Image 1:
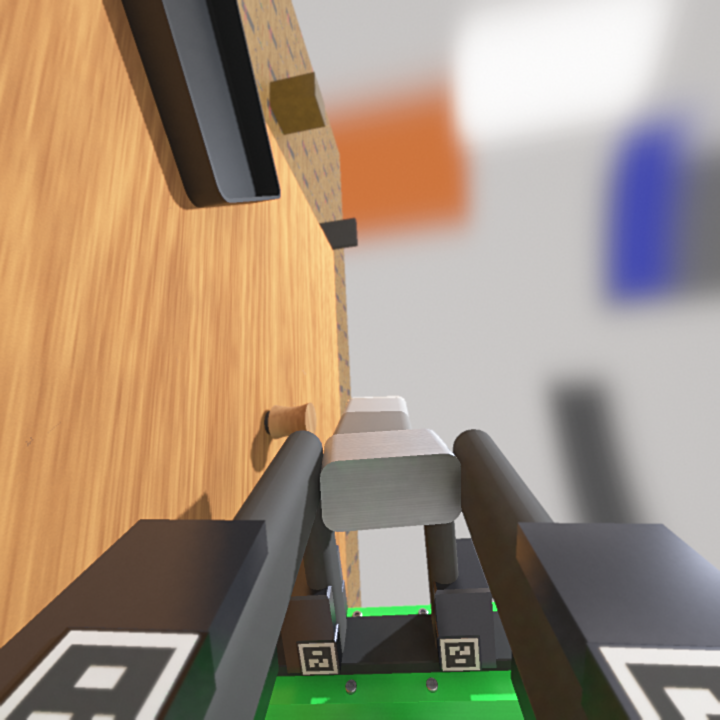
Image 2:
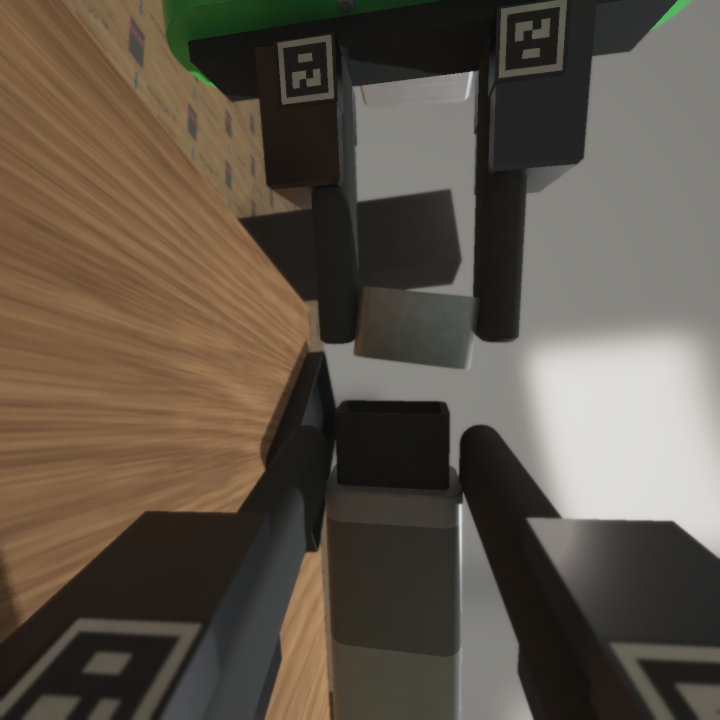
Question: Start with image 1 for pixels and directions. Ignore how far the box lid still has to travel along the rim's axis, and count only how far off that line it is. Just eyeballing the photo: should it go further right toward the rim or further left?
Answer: It should go further left.

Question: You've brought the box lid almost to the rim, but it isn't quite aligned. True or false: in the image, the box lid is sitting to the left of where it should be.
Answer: False

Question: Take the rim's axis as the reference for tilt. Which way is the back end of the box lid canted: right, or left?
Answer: It's canted right.

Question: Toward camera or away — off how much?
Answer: 17 mm toward the camera.
